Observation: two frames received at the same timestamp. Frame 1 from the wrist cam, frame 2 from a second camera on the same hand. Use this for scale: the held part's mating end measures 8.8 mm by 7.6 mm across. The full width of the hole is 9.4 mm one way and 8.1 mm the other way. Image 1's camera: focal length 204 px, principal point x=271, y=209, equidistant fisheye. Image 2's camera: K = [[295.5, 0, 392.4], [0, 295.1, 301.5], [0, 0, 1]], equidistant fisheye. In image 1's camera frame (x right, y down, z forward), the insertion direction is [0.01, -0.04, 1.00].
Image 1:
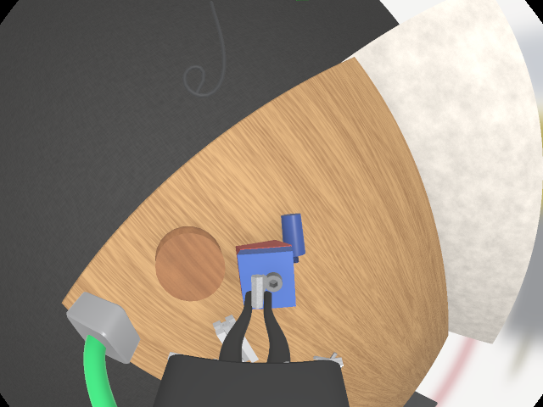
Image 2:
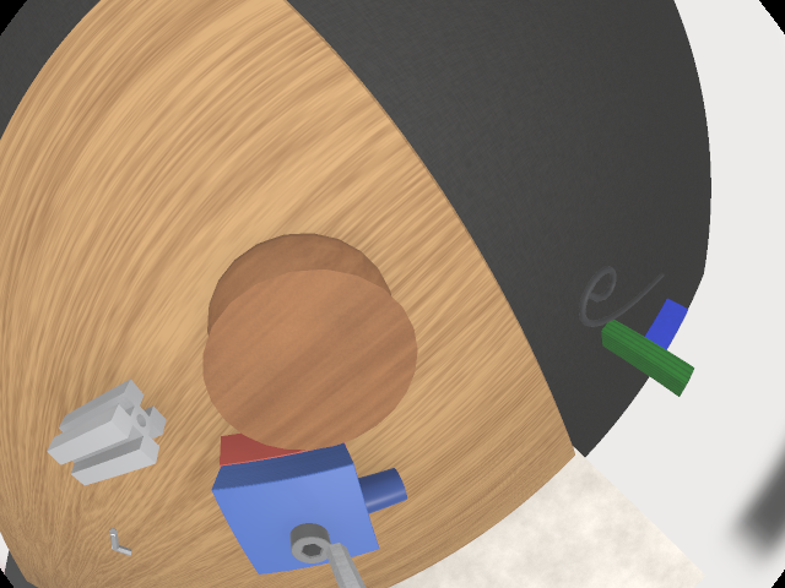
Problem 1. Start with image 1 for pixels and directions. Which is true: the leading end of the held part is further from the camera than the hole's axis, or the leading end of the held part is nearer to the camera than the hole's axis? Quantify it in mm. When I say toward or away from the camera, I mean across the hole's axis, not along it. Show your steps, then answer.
Image 1: tip at x=263, y=278, hole at x=273, y=284
Image 2: tip at x=335, y=549, hole at x=312, y=551
Let g be the gap along the axis, d the offset away from image 1's camera, and s the offset to the right in image 1
s ≈ -10.5 mm
In image 1 it looks -5.4 mm out along the axis: 0.4 g + 0.92 d + 0.06 s = -5.4
In image 2 it looks 0.1 mm out along the axis: 0.71 g + 0.03 d + 0.71 s = 0.1
Solving: g = 11.1 mm, d = -10.0 mm
Answer: 10.0 mm nearer
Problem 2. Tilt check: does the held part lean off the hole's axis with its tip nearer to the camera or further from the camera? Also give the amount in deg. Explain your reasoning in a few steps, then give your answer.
If it were straight, the held part would be seen about 22° from end-on
It's seen about 18° from end-on
Its back end leans 22 - 18 = 4° nearer to the camera, so its tip points further from the camera
Answer: 4° further
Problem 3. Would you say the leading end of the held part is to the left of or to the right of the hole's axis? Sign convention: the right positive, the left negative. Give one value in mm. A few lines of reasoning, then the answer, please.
Tip at x=263, y=278, hole at x=273, y=284
Gap along the axis ≈ 11.0 mm
Pushed straight in, it lands at x=263, y=274
Its miss has a component of 10.4 px to the left
Scale that way ≈ 0.99 px/mm
Offset = 10.4 / 0.99 = 10.5 mm
Answer: -10.5
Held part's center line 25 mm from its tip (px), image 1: x=260, y=287
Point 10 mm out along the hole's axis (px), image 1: x=273, y=288
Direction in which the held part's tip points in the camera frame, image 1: [0.03, 0.03, 1.00]
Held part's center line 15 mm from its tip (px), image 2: x=345, y=573
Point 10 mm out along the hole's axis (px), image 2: x=314, y=566
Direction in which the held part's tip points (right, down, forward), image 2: [-0.39, 0.07, 0.92]
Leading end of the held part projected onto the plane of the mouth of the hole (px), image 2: x=331, y=533
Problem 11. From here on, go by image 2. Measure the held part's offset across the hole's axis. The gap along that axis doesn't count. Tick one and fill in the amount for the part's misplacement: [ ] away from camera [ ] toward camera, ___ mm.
Toward camera, 10.4 mm
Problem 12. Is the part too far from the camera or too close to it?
Too close to the camera, by 10.4 mm.
